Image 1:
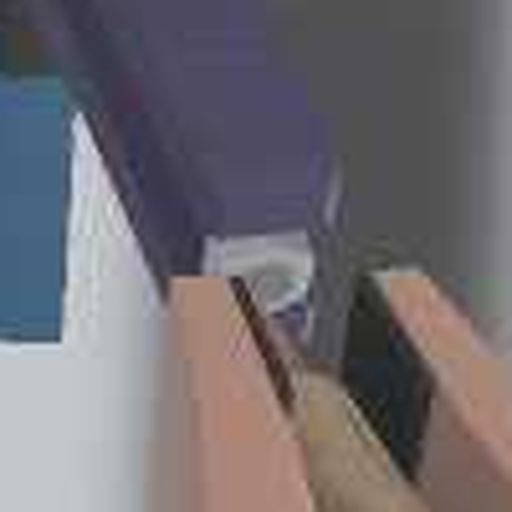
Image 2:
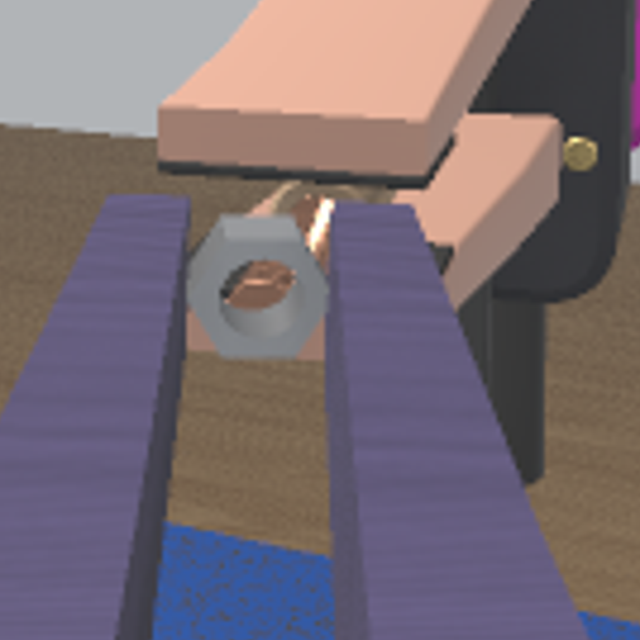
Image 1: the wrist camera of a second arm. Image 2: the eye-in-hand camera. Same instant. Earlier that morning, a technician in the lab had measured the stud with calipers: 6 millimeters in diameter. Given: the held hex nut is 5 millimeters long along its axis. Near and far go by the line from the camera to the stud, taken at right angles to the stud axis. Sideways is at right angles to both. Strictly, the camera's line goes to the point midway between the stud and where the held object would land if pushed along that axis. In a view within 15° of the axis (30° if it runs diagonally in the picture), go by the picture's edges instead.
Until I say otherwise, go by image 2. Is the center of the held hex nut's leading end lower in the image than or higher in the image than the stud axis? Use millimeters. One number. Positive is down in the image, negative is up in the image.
-4.6

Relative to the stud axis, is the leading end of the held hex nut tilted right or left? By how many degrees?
Left, 21°
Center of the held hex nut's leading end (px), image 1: (264, 286)
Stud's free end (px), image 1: (227, 304)
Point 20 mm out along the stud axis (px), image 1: (175, 216)
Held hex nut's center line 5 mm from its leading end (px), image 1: (251, 249)
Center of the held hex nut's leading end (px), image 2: (253, 272)
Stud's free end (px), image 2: (262, 313)
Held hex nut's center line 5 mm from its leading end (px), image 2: (261, 298)
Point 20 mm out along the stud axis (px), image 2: (191, 424)
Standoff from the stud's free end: 3.0 mm
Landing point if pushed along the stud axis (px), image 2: (263, 259)
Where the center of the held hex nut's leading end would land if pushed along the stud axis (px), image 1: (273, 300)
